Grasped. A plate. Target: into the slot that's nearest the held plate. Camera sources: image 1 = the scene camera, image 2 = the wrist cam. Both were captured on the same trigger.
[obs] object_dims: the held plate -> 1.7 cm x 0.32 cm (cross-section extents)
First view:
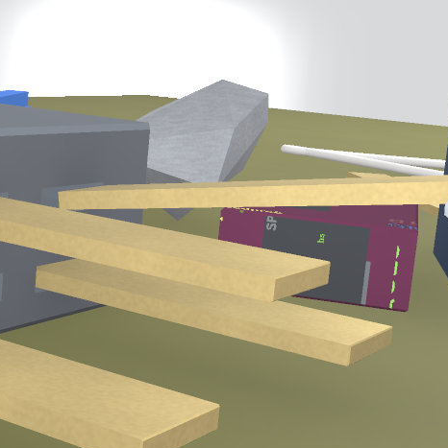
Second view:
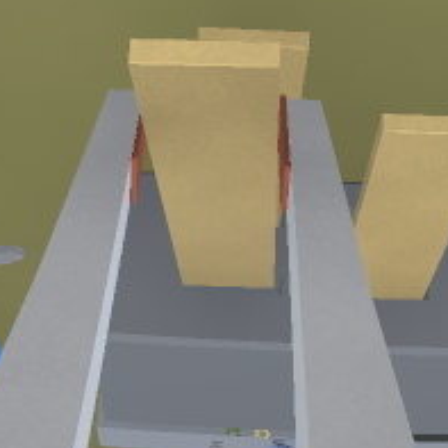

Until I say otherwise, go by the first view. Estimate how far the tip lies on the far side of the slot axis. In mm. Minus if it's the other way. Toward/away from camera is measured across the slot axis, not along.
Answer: +0.8
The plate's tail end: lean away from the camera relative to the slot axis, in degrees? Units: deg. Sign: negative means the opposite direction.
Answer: +2
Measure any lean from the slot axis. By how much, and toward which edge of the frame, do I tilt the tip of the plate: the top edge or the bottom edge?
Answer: 10° toward the top edge
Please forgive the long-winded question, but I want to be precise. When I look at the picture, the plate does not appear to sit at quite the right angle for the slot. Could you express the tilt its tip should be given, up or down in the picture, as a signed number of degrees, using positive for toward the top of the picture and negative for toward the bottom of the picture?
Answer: +10°
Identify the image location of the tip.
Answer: (83, 197)
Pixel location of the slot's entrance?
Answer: (72, 198)
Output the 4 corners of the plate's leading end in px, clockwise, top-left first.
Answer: (57, 191), (107, 185), (108, 201), (58, 209)
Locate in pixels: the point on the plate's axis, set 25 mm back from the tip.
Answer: (205, 194)
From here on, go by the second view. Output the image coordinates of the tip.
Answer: (228, 278)
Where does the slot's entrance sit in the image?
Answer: (233, 280)
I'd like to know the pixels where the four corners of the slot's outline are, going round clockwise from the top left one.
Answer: (184, 265), (282, 270), (282, 294), (182, 289)
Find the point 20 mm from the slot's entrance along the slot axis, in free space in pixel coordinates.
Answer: (238, 234)
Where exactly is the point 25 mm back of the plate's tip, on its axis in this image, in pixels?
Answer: (224, 241)
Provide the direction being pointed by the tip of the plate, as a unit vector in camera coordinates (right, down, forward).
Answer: [0.10, 0.51, 0.85]
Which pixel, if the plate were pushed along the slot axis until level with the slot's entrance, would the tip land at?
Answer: (228, 282)
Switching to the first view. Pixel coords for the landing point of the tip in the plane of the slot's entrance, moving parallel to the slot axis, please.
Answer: (75, 195)
